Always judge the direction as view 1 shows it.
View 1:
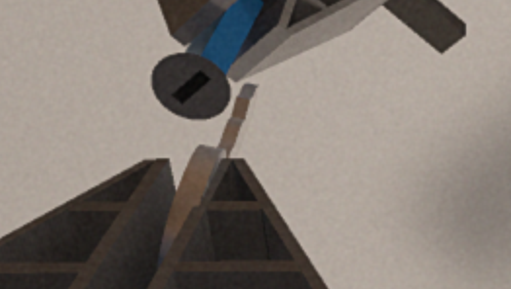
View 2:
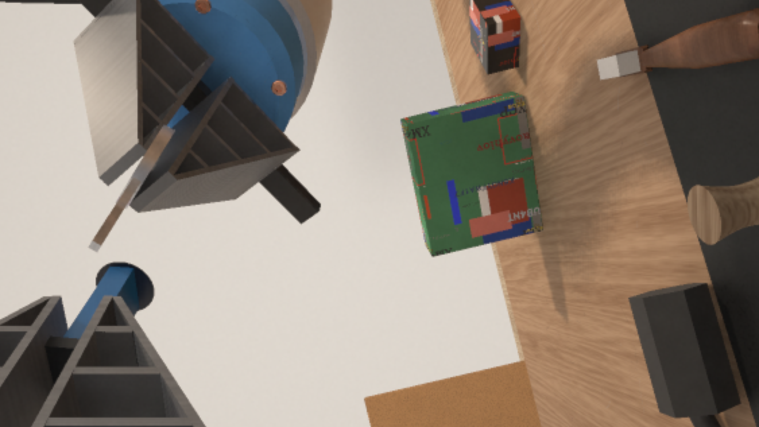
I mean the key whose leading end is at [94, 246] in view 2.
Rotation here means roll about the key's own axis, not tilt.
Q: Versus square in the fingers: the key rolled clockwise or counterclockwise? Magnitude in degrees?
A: Clockwise, 15°
